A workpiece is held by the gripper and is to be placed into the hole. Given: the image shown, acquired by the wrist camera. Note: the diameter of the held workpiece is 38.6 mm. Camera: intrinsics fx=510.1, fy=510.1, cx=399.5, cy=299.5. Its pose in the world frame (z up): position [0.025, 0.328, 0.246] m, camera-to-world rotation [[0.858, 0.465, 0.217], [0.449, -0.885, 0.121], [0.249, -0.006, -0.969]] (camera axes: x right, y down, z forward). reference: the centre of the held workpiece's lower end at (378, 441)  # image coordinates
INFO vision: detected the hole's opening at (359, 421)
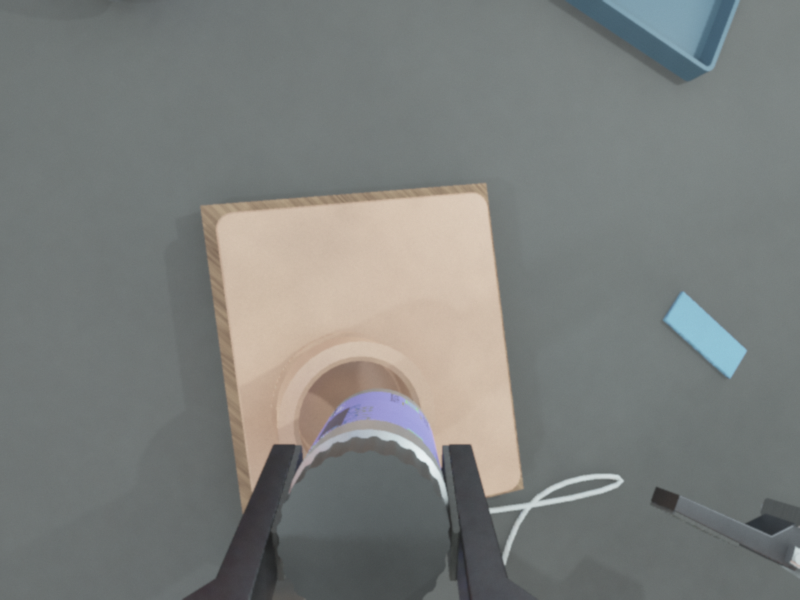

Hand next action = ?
Tilt the workpiece's rear end 14 degrees to the right, pivoting on its leading end. Shift the workpiece 4.6 mm to the left and 4.6 mm toward the top of the picture. Then guide it straight in.
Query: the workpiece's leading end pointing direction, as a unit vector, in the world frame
[0.22, 0.11, -0.97]
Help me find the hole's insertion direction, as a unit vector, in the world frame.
[0.00, 0.00, -1.00]
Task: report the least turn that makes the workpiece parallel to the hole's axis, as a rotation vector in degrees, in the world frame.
[-7, 13, 0]
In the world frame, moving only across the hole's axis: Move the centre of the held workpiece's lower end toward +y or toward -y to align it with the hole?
+y
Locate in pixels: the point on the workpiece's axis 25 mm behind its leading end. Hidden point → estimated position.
(375, 463)
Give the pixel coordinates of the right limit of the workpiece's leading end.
(426, 441)
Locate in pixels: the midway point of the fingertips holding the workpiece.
(372, 467)
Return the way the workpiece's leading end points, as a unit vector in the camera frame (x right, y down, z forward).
[0.00, 0.01, 1.00]
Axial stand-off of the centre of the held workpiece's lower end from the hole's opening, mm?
13.0 mm
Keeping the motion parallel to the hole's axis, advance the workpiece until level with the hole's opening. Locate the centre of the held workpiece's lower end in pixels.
(371, 432)
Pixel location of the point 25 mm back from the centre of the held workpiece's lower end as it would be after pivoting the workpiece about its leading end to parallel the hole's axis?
(395, 462)
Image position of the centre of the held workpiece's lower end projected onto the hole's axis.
(365, 429)
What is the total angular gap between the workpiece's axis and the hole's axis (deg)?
14
